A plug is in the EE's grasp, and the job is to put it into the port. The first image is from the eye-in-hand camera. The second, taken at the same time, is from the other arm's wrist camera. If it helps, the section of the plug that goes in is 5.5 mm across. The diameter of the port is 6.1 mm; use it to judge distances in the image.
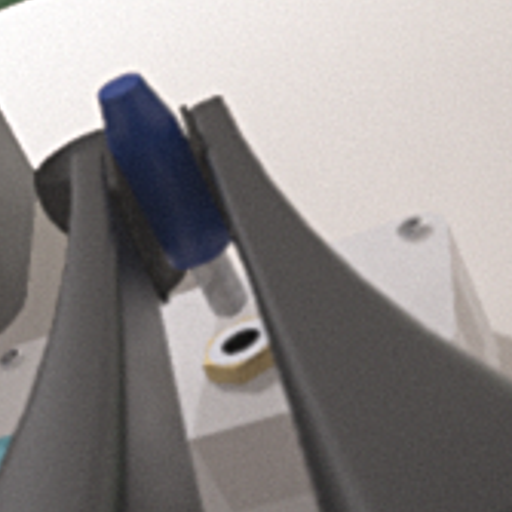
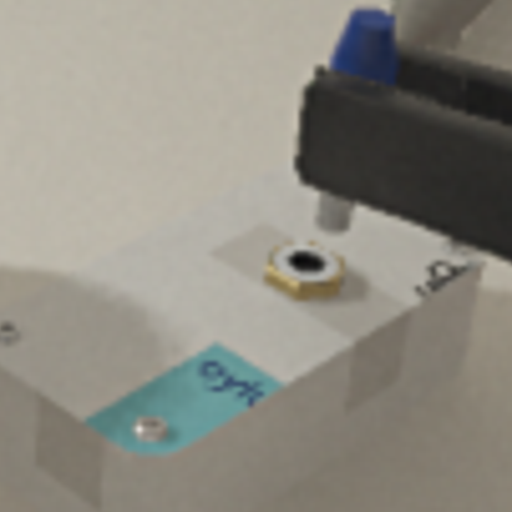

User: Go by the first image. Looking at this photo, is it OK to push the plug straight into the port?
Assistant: No. Tilt the plug's top 3° away from the camera, pivoting on its tip. Shift the plug 1 mm left and 3 mm away from the camera. Then slide it straight in.
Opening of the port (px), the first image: (240, 341)
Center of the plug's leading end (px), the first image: (232, 308)
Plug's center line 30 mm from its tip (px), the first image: (142, 131)
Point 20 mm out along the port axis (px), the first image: (181, 229)
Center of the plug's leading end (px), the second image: (331, 227)
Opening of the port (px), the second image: (306, 262)
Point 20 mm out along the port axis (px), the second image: (319, 154)
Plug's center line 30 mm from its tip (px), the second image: (364, 60)
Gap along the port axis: 7 mm
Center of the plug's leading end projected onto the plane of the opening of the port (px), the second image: (326, 264)
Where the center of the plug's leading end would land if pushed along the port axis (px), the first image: (252, 346)
